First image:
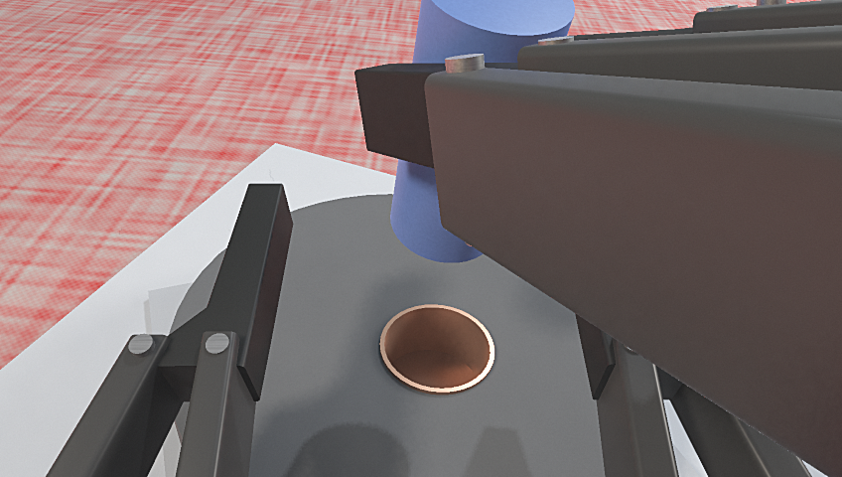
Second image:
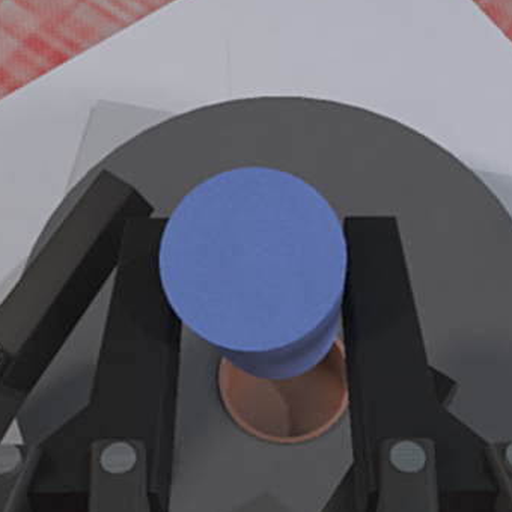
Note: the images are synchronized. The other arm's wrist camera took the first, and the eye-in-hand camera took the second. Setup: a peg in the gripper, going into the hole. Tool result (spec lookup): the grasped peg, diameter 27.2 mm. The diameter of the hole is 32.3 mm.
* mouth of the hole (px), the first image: (437, 345)
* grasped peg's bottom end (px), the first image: (444, 220)
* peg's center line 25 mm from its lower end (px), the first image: (462, 144)
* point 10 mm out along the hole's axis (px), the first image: (440, 322)
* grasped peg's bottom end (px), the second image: (274, 315)
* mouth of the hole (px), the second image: (285, 376)
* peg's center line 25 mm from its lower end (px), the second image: (267, 296)
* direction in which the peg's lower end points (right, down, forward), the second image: [0.07, 0.15, 0.99]
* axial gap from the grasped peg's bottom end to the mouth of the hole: 48.0 mm
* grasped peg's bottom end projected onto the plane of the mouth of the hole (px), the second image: (272, 374)
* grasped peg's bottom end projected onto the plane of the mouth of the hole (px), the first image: (427, 348)
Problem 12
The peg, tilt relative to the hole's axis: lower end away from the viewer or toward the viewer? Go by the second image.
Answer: away
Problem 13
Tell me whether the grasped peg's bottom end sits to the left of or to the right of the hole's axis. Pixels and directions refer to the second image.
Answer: left
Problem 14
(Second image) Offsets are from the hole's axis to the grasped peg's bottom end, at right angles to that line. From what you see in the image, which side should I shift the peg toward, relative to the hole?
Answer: The right
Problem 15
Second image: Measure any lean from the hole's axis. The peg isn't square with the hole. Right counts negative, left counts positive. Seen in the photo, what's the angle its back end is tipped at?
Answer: 3°
